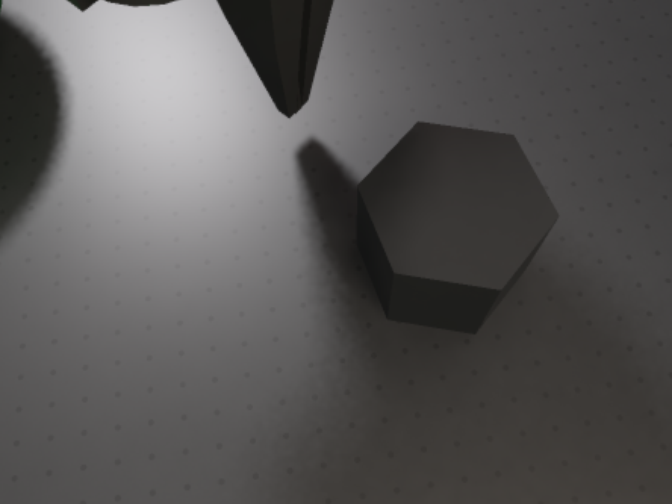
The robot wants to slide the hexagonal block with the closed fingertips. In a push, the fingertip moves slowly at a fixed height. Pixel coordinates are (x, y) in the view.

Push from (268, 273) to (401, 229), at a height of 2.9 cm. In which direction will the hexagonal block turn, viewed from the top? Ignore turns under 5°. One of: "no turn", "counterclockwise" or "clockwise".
no turn
